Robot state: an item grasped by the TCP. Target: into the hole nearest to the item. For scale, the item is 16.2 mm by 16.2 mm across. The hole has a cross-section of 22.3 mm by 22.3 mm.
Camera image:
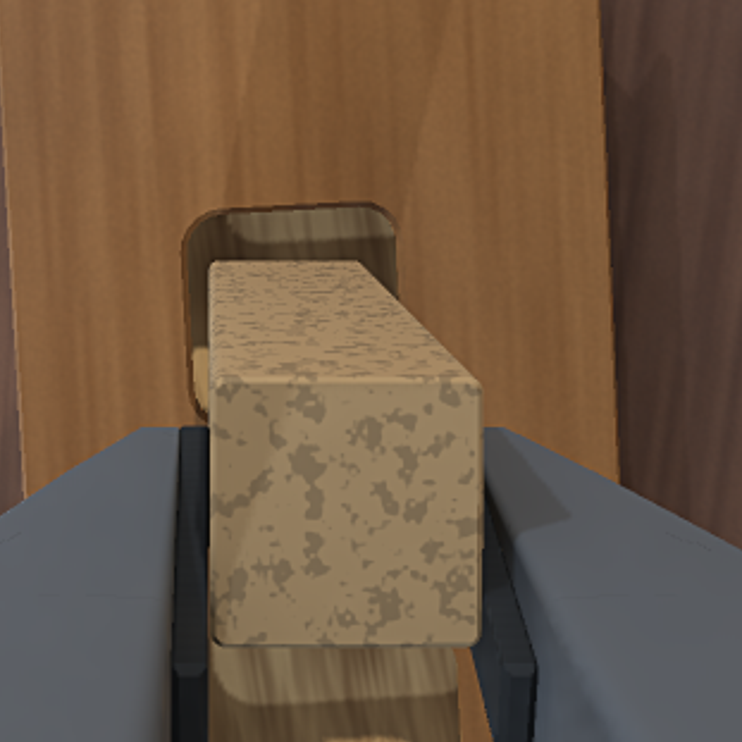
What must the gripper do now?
Turn the item 3 degrees counterclockwise, as seen from its tail end. Then slide it straight in.
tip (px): (286, 337)
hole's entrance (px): (295, 316)
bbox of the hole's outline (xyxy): [185, 205, 405, 426]
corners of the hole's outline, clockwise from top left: (185, 217), (395, 205), (405, 414), (196, 426)
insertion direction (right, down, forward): [-0.03, -0.05, 1.00]
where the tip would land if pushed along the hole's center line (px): (285, 335)
